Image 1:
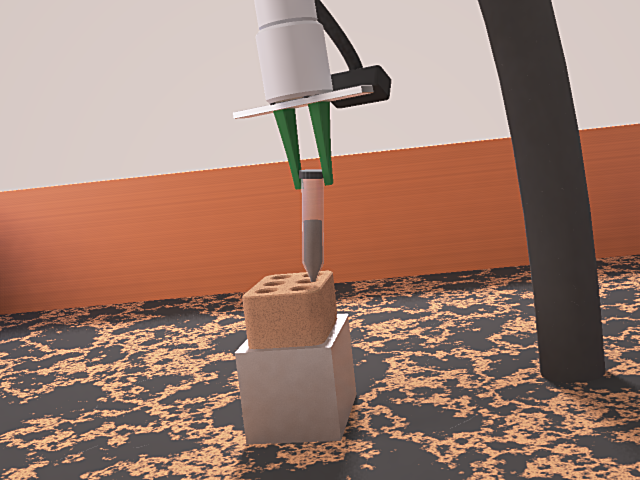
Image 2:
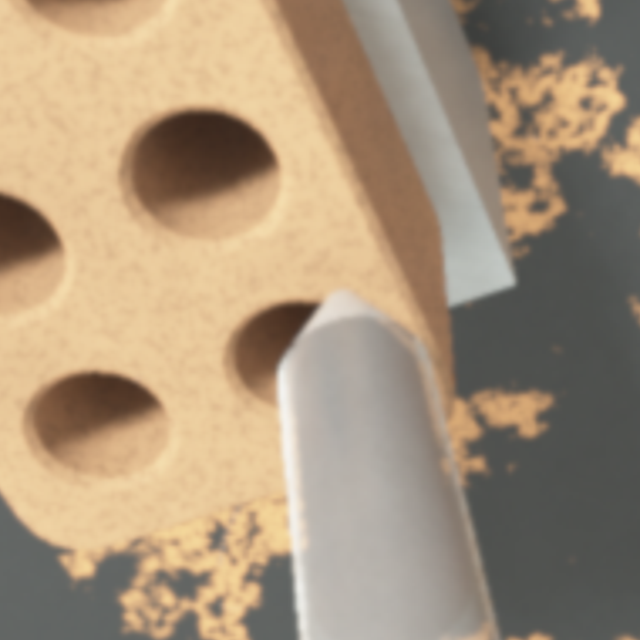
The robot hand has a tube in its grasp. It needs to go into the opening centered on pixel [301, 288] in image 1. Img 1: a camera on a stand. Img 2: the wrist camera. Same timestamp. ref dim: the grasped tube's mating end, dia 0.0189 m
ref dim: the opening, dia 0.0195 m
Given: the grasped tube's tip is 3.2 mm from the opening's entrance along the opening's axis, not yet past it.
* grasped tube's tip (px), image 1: (313, 281)
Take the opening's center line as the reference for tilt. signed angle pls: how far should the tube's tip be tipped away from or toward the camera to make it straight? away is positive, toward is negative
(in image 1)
-3°
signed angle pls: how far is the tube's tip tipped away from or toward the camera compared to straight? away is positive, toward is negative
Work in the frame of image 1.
+3°
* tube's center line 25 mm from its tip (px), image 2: (362, 419)
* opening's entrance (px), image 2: (302, 364)
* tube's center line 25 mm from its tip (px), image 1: (313, 254)
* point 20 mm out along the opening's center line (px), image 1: (298, 265)
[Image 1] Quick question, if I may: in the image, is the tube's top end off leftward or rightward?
It is off 6° rightward.
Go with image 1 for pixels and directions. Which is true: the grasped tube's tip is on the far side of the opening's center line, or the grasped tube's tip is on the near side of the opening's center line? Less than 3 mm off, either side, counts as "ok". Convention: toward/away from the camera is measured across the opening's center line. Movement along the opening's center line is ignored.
far side
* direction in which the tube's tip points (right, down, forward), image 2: [-0.15, -0.50, 0.85]
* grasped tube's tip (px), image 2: (343, 304)
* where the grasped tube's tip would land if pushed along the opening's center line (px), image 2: (343, 291)
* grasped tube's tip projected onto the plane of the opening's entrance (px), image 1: (313, 285)
